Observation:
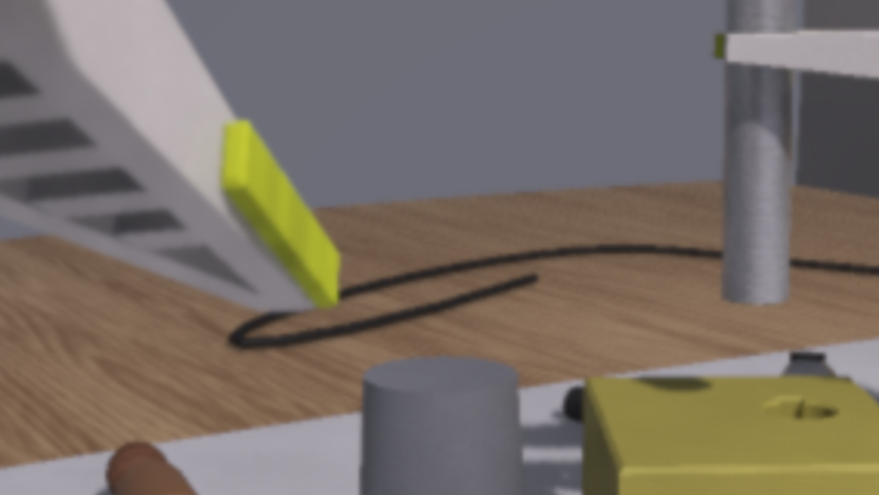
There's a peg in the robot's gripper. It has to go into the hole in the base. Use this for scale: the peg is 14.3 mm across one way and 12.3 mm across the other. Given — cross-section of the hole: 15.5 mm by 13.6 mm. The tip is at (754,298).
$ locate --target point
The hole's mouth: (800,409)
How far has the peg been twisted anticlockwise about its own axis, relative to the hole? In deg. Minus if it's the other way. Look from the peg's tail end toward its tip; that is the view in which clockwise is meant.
-5
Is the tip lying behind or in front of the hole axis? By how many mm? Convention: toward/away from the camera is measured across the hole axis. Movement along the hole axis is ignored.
Hard to tell from this view: somewhere between 11.0 mm in front and 0.0 mm. I'd look again from closer, or from another side.
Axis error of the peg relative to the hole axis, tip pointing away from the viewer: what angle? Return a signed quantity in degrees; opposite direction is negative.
1
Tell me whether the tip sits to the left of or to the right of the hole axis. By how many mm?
9.5 mm left
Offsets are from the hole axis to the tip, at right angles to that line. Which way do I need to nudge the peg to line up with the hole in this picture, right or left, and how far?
Right, 9.5 mm
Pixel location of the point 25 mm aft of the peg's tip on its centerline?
(757,163)
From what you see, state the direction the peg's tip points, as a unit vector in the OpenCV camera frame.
[-0.01, 0.95, 0.31]
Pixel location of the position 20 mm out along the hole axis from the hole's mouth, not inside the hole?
(805,305)
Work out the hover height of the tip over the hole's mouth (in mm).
21.6
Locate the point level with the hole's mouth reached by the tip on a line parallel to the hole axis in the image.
(749,412)
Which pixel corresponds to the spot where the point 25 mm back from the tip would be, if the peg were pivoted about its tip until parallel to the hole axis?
(760,163)
